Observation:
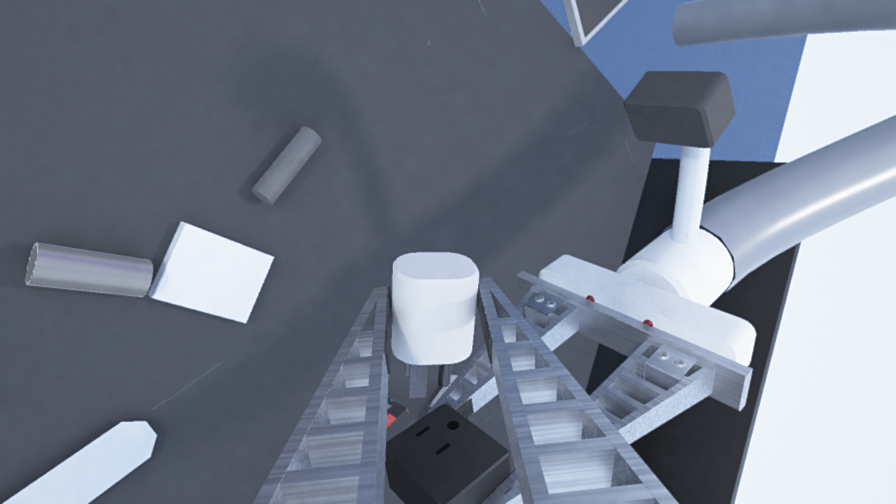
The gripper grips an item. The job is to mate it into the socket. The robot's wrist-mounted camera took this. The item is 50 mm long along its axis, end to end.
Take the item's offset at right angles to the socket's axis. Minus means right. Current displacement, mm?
3 mm
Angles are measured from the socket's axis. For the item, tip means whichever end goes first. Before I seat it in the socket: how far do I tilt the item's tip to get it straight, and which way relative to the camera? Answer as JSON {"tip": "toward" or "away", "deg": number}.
{"tip": "away", "deg": 3.1}
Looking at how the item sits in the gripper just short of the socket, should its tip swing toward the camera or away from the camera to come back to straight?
Its tip should swing 3.1° away from the camera.
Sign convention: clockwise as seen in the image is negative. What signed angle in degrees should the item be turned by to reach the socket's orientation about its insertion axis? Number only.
31.7
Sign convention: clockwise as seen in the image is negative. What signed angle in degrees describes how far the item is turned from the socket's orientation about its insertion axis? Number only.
-31.7
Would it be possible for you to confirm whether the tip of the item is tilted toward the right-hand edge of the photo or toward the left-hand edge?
It is tilted toward the left-hand edge.
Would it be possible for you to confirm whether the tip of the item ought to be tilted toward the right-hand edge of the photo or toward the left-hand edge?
It ought to be tilted toward the right-hand edge.
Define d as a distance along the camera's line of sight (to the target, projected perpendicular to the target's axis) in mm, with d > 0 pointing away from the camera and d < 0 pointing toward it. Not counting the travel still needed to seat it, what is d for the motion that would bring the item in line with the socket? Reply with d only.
2
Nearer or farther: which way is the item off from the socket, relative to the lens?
Nearer
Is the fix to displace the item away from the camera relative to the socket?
Yes
